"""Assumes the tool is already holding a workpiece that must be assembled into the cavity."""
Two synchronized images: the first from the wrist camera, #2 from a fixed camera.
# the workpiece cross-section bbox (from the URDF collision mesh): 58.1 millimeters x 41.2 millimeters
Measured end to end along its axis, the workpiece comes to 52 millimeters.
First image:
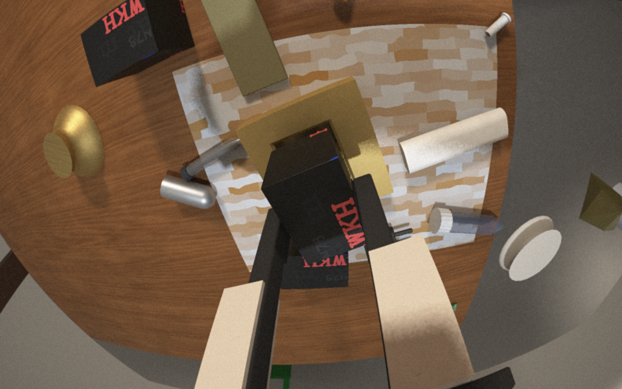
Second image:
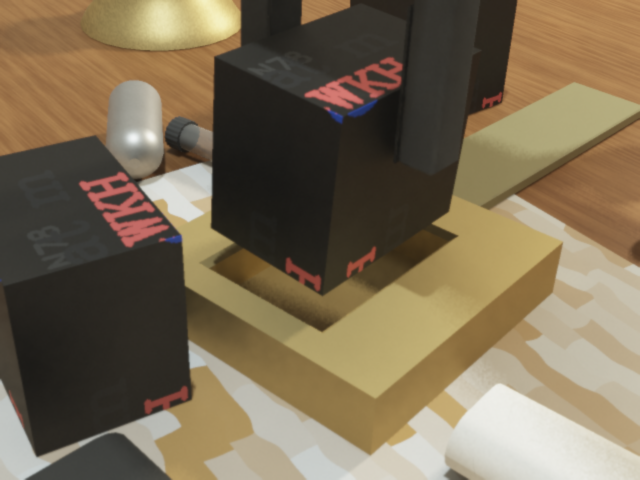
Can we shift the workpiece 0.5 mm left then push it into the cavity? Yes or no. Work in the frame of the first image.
No. That move goes the wrong way. Tilt the workpiece's tail end 3° left, pivoting on its leading end. Shift the workpiece 0.5 mm right. Then guide it straight in.
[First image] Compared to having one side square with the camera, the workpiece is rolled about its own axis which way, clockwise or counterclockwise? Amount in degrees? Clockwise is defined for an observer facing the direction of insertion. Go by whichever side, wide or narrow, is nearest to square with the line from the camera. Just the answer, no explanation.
Counterclockwise, 17°
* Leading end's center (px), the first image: (316, 175)
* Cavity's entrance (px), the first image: (317, 169)
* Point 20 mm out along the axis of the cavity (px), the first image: (317, 182)
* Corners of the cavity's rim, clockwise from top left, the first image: (273, 145), (329, 122), (357, 191), (307, 209)
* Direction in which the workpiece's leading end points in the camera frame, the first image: [-0.03, -0.51, 0.86]
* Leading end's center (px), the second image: (333, 220)
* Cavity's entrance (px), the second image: (332, 248)
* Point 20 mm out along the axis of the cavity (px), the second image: (335, 189)
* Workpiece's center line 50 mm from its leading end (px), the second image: (352, 59)
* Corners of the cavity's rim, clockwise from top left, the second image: (208, 262), (341, 187), (449, 235), (322, 326)
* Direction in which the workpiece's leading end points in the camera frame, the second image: [-0.09, 0.81, 0.57]
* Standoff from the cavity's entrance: 9.6 mm
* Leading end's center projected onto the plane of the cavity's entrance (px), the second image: (332, 247)
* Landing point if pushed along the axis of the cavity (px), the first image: (316, 169)
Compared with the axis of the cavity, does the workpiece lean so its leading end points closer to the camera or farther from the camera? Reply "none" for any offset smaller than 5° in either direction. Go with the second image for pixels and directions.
none
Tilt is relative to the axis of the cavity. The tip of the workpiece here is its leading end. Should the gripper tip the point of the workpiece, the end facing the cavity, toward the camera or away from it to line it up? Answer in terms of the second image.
Toward the camera
